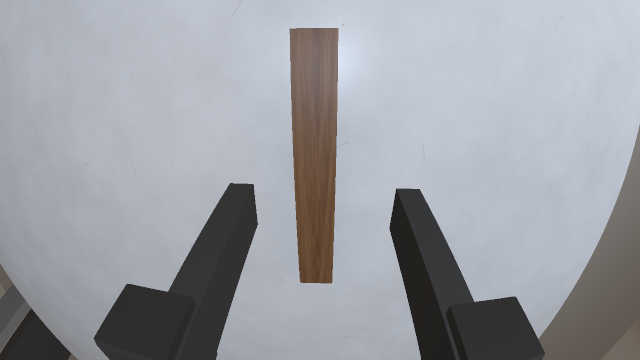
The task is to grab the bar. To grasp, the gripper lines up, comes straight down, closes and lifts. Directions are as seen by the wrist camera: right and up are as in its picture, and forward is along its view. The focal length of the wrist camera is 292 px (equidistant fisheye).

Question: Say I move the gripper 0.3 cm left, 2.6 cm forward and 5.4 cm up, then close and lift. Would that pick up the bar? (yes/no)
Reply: yes

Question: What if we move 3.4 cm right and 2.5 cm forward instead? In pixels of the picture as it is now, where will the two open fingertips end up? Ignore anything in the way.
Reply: (330, 201) and (440, 203)

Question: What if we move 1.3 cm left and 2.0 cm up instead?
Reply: (227, 161) and (363, 165)

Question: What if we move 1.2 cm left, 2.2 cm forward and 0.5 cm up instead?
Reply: (242, 190) and (360, 194)

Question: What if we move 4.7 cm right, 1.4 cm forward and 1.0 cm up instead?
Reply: (358, 182) and (470, 185)
